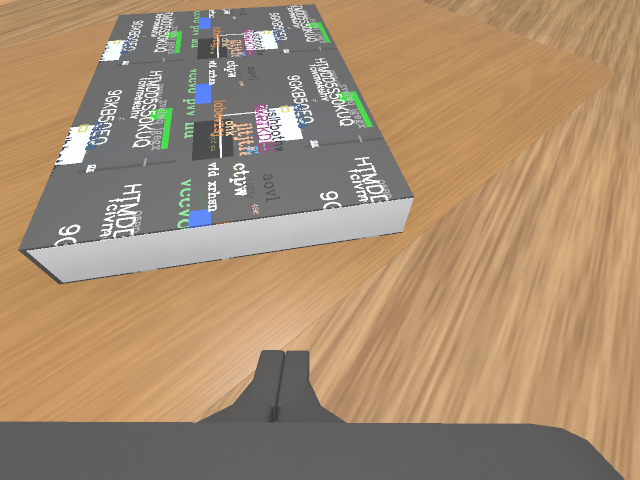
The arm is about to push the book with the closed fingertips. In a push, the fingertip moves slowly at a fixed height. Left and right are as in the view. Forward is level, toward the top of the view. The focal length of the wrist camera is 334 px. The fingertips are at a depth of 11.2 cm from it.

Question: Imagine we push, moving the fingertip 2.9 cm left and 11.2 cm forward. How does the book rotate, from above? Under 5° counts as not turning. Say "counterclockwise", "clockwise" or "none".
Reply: none
